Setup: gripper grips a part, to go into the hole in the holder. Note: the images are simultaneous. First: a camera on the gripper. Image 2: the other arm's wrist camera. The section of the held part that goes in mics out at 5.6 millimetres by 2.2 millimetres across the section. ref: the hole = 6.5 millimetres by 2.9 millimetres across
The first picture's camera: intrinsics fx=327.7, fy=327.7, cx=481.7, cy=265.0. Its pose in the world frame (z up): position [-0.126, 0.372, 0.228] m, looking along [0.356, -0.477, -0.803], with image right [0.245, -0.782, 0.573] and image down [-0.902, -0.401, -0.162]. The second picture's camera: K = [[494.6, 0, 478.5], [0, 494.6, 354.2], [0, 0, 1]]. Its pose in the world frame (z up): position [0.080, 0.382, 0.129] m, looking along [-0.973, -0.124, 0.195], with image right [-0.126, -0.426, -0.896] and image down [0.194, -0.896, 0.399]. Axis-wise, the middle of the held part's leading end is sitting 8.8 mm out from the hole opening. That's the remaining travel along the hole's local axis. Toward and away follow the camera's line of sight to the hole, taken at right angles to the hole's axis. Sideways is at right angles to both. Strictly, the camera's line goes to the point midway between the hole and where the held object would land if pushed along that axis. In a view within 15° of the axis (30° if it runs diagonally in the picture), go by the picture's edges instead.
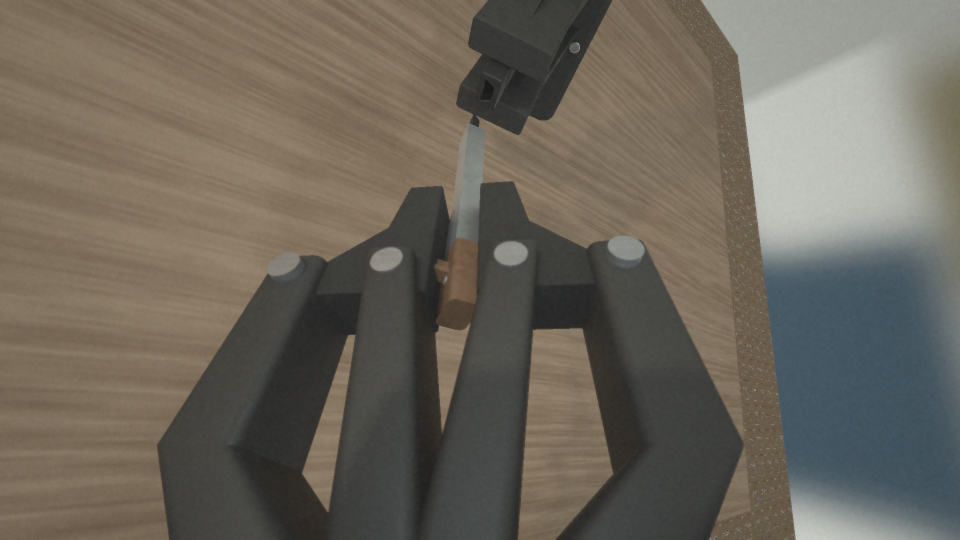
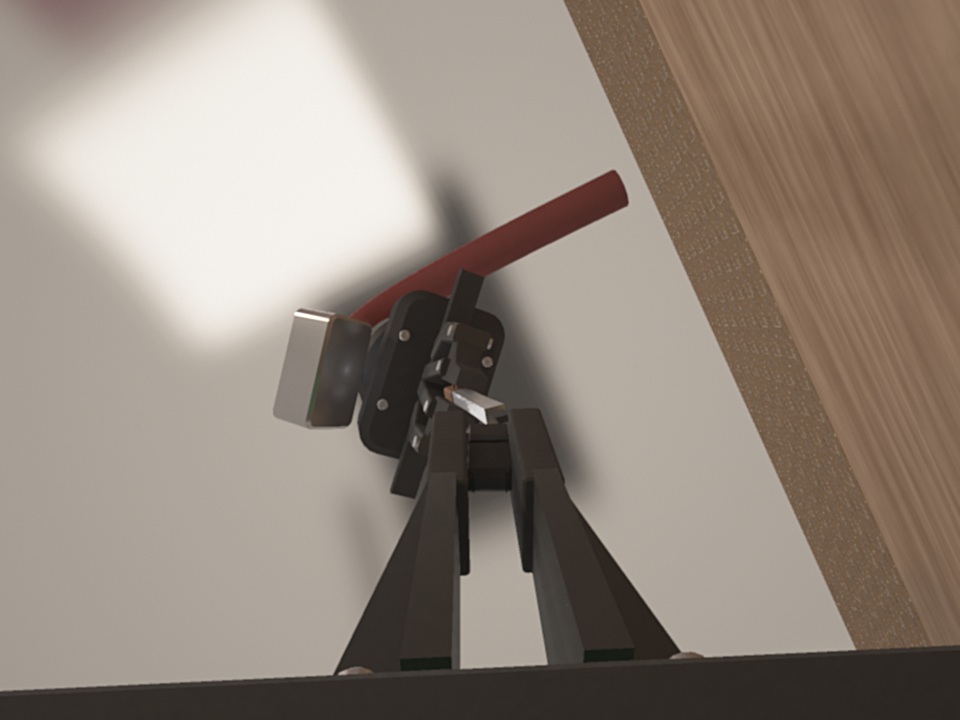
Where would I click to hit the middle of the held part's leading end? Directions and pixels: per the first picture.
(473, 123)
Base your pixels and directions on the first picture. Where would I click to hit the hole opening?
(487, 92)
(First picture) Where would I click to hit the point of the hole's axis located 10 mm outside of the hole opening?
(475, 113)
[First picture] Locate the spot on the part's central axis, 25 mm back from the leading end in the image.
(469, 171)
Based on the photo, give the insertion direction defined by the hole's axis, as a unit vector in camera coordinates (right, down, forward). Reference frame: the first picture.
[0.34, -0.81, 0.47]
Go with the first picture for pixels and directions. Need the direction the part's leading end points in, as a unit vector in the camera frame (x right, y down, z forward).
[0.02, -0.74, 0.67]
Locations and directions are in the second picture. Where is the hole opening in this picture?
(488, 433)
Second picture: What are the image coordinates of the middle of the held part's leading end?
(504, 419)
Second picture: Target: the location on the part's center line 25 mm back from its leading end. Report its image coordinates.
(480, 406)
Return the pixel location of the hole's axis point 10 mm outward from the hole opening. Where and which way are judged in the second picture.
(488, 417)
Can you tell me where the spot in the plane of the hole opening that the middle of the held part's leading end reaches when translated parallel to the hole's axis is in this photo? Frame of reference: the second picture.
(505, 433)
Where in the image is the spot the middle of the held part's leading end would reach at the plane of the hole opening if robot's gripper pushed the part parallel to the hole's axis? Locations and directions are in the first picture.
(483, 106)
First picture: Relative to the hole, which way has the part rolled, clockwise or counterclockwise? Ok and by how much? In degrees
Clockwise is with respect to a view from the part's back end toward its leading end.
8° clockwise
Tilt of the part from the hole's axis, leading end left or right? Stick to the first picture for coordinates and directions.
left
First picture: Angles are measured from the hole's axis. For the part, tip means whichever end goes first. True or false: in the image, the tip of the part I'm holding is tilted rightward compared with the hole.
False
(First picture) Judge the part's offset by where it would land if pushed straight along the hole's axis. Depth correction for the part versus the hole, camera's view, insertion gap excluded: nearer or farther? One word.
nearer
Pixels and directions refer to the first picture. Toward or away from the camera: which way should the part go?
Toward the camera
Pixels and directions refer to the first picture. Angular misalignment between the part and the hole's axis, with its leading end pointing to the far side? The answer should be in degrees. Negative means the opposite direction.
20
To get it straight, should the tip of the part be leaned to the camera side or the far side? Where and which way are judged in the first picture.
Lean it 20° to the camera side.
